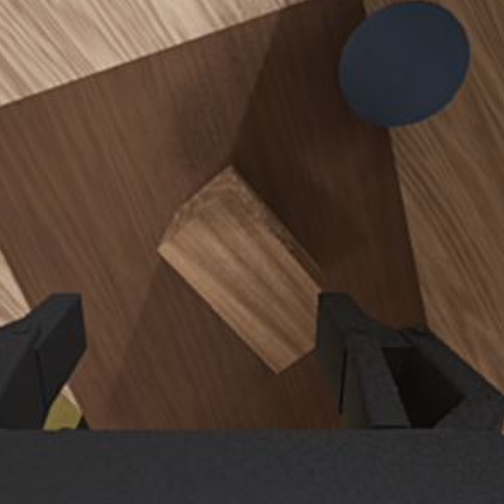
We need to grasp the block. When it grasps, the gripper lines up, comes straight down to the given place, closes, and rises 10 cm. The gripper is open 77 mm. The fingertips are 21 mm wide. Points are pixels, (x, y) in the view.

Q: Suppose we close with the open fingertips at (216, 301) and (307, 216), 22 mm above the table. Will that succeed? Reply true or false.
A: true
